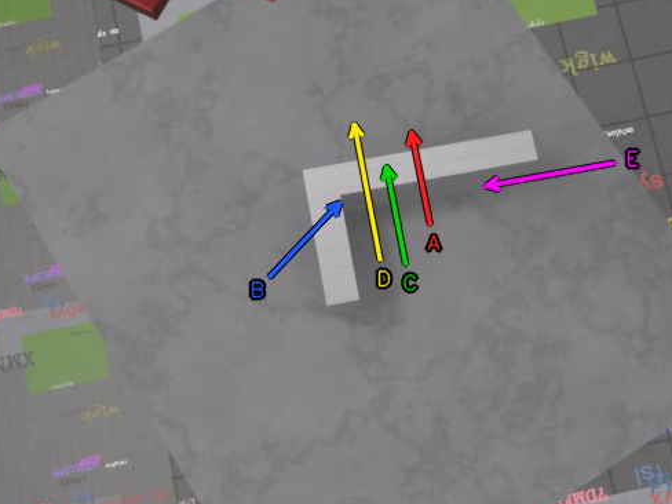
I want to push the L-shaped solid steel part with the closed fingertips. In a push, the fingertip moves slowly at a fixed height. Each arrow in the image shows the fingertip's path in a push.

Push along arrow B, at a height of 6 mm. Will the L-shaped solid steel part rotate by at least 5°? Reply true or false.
true
